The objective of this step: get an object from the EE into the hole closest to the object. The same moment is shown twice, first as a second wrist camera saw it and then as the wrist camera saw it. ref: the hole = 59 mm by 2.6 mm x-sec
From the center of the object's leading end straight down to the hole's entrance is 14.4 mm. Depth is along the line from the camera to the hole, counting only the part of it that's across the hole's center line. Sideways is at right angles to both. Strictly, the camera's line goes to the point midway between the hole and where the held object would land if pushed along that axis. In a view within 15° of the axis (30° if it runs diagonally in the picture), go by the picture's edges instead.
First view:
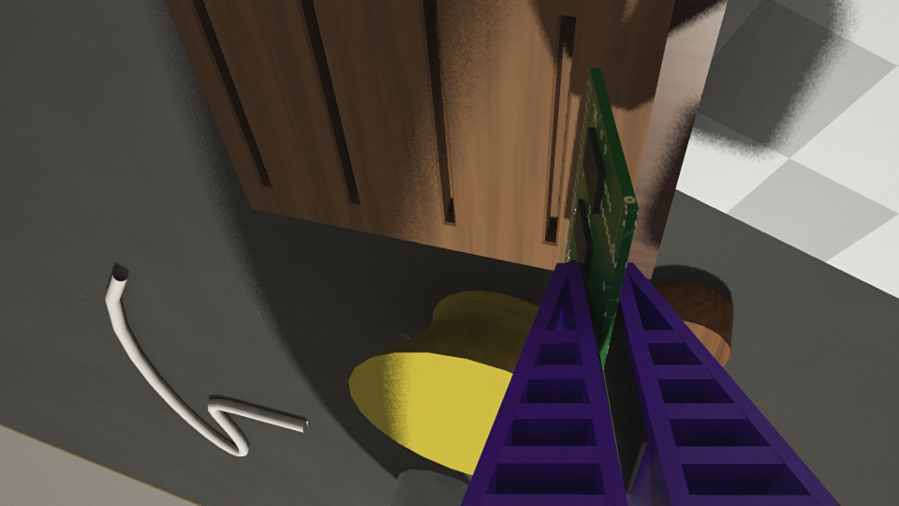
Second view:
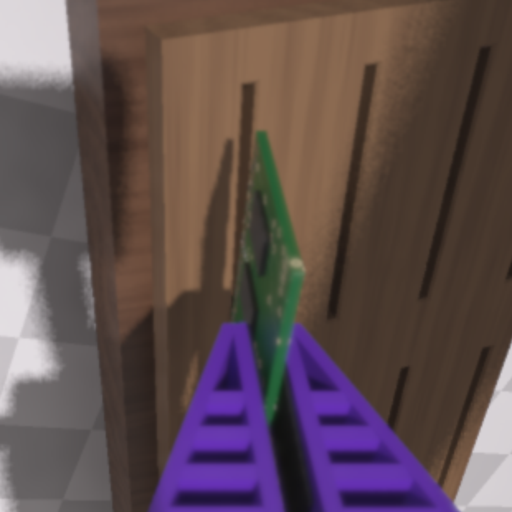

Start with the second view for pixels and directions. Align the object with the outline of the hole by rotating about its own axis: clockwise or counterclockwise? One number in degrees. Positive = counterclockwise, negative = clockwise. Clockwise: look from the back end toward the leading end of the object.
1.1

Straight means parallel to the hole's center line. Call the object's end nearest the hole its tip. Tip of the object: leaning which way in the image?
Right

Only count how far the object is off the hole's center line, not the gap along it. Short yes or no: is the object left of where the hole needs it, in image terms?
Yes

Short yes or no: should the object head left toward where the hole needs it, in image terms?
No

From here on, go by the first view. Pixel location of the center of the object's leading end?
[575, 208]

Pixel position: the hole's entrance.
[557, 149]

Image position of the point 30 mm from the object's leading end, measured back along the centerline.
[597, 336]

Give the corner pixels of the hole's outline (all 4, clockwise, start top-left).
[560, 16], [575, 18], [555, 244], [544, 242]

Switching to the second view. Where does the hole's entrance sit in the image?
[241, 229]

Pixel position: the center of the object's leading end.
[241, 271]

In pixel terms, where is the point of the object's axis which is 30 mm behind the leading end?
[263, 398]

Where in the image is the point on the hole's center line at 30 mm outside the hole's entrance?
[314, 313]

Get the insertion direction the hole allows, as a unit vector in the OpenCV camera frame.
[-0.27, -0.56, 0.78]

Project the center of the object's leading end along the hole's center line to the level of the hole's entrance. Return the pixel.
[212, 234]

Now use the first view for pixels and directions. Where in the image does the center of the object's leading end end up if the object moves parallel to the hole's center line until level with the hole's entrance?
[589, 156]
